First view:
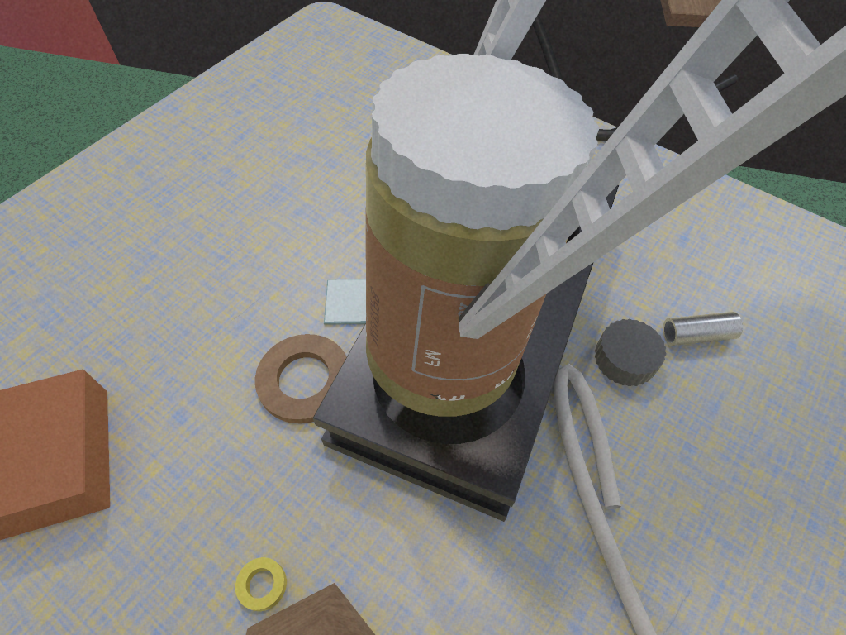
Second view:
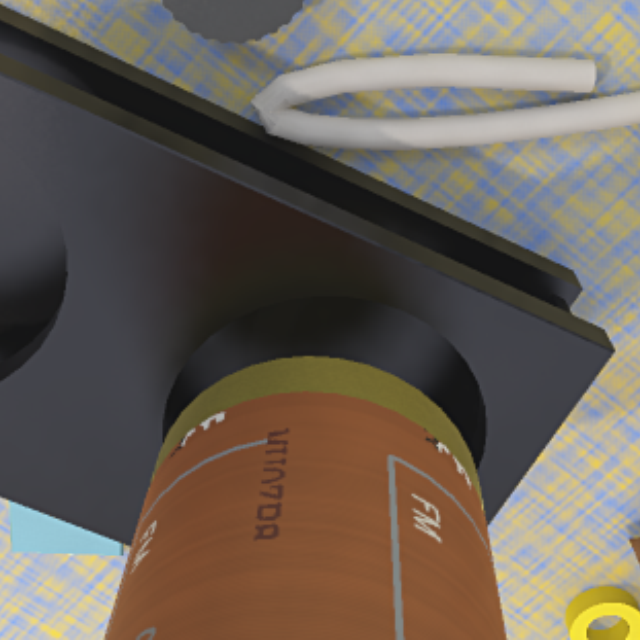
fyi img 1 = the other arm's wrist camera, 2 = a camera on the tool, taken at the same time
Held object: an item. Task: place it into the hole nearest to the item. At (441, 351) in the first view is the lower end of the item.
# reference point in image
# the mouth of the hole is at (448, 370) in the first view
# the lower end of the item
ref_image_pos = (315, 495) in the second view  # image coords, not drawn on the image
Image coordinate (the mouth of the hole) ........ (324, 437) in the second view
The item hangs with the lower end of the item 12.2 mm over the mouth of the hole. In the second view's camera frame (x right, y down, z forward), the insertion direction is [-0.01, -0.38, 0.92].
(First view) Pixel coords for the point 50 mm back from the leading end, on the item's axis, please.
(458, 259)

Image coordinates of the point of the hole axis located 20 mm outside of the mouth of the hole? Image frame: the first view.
(451, 345)

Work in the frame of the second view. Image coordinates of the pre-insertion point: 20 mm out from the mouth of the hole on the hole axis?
(330, 512)

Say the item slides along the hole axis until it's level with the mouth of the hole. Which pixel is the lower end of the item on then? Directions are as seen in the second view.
(312, 450)

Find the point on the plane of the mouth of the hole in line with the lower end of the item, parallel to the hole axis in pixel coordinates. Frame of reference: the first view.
(440, 366)

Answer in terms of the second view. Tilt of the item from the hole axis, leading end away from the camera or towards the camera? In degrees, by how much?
away, 5°

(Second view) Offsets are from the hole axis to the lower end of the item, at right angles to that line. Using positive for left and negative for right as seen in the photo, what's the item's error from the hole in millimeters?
+2 mm

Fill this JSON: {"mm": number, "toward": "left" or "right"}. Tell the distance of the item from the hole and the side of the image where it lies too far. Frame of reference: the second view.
{"mm": 2, "toward": "left"}

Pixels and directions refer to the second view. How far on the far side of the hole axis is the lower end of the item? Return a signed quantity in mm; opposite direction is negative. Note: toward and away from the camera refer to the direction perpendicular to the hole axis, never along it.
+3

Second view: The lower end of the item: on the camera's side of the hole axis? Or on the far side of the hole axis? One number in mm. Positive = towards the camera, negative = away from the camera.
-3

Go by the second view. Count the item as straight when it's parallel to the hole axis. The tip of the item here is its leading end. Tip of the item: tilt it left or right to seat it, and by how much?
Left by 4°

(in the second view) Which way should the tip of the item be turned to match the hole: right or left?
Left

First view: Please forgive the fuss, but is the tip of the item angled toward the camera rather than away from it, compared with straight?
Yes

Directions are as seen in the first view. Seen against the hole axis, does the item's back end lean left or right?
right

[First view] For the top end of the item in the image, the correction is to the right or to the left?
left
